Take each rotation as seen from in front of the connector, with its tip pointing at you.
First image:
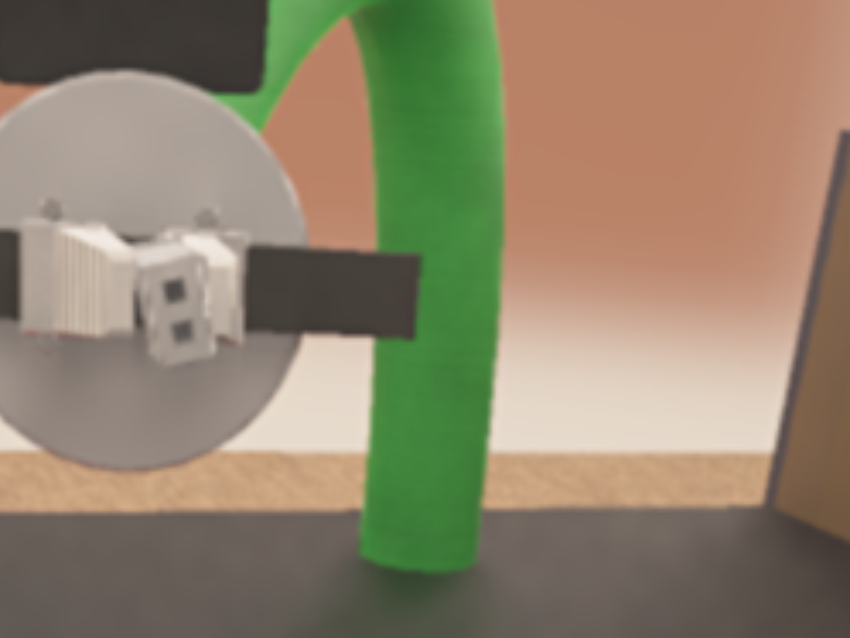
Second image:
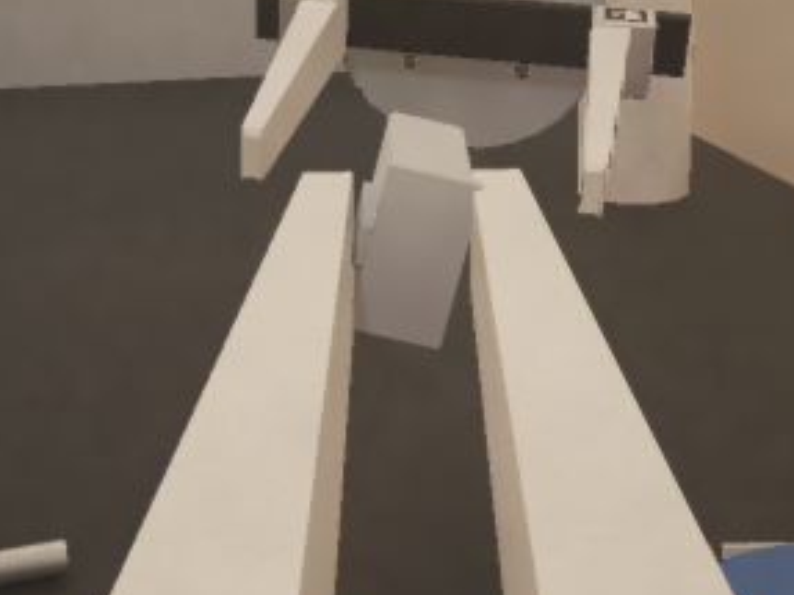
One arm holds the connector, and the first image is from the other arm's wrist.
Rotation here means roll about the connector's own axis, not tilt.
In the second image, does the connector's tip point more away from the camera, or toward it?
Away
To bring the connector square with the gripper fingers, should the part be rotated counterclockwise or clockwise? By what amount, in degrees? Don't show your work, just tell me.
Clockwise, 15°
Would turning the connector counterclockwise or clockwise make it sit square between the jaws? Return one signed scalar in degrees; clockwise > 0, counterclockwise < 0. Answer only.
15
